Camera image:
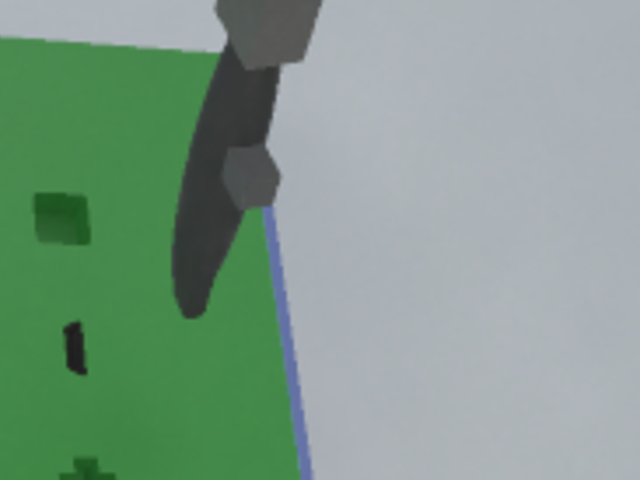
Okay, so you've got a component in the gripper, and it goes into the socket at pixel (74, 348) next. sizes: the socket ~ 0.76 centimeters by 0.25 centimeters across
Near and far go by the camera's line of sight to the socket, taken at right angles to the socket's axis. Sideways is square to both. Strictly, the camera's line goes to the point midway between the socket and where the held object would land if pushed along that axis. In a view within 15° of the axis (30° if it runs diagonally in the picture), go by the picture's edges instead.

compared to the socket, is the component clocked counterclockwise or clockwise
counterclockwise
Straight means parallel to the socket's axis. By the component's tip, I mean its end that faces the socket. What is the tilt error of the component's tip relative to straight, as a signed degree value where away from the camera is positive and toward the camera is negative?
-5°
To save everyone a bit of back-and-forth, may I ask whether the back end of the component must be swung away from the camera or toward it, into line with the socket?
Toward
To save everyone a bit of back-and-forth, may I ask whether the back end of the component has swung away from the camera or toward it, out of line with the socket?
Away
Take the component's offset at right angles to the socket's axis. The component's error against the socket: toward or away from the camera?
Away
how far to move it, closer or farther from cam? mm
closer, 5.6 mm
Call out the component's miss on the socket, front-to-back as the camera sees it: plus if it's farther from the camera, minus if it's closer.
+5.6 mm
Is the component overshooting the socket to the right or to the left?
right
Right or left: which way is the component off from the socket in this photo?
It's off to the right.
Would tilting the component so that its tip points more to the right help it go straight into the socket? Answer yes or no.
no
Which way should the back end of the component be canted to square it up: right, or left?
It should be canted right.
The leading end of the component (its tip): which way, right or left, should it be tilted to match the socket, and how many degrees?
Left, 19°
